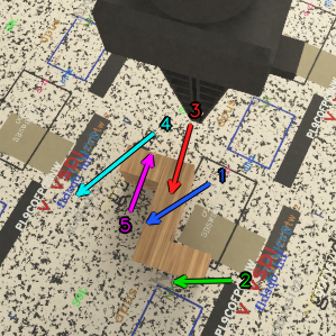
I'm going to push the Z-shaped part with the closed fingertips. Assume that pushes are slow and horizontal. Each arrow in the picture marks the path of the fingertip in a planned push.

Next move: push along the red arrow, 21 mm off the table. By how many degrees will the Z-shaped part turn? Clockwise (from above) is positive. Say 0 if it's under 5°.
0
